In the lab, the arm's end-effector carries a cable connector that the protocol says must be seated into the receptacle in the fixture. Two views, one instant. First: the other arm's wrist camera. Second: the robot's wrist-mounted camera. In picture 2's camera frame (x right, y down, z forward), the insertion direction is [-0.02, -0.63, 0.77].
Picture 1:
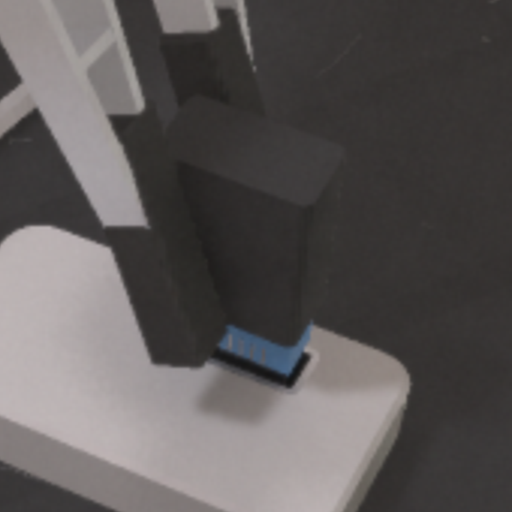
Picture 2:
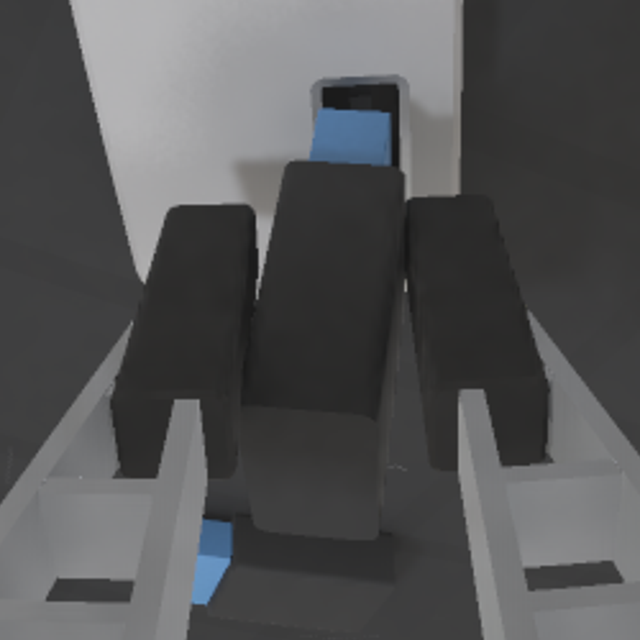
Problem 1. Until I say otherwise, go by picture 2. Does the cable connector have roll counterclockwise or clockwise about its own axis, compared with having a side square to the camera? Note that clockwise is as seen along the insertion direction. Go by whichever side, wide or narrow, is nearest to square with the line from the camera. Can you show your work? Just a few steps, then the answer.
Across its tip, its midline runs from (322, 176) to (391, 180)
Square to the camera, that would run from (322, 173) to (390, 183)
So it's rolled about 7° counterclockwise
Answer: Counterclockwise
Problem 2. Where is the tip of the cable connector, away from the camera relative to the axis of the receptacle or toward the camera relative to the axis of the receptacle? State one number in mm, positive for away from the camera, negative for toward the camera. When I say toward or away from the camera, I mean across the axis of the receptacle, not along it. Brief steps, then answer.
Picture 2: tip at (356, 178), receptacle at (363, 156)
Picture 1: tip at (235, 331), receptacle at (236, 346)
Let g be the gap along the axis, d the offset away from picture 2's camera, and s the offset to the right in picture 2
s ≈ -0.9 mm
In picture 2 it looks 2.4 mm out along the axis: 0.7 g + 0.71 d = 2.4
In picture 1 it looks 2.1 mm out along the axis: 0.72 g - 0.22 d + 0.66 s = 2.1
Solving: g = 3.7 mm, d = -0.2 mm
Answer: -0.2
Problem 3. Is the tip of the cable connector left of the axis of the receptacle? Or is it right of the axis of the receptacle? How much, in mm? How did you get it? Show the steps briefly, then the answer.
Tip at (356, 178), receptacle at (363, 156)
Gap along the axis ≈ 3.7 mm
Pushed straight in, it lands at (355, 155)
Its miss has a component of 7.7 px left
Scale that way ≈ 8.91 px/mm
Offset = 7.7 / 8.91 = 0.9 mm
Answer: Left, 0.9 mm
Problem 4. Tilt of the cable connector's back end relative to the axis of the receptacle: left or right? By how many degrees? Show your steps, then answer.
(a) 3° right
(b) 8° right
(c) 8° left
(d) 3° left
Tip at (356, 178)
30 mm back along its center line: (322, 404)
If it were straight, that would be at (367, 405)
The difference has a component of 44.9 px left
At about 10.7 px/mm, that's 44.9 / 10.7 = 4.2 mm
Its back end leans asin(4.2 / 30) = 8° that way, so its tip points right
Answer: c
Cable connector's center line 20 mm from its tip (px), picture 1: (242, 241)
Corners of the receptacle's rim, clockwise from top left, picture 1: (183, 305), (313, 355), (291, 390), (159, 338)
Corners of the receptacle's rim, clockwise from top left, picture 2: (320, 86), (398, 82), (402, 218), (331, 222)
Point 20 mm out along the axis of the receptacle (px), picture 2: (370, 294)
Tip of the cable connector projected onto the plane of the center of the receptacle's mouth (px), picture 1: (232, 349)
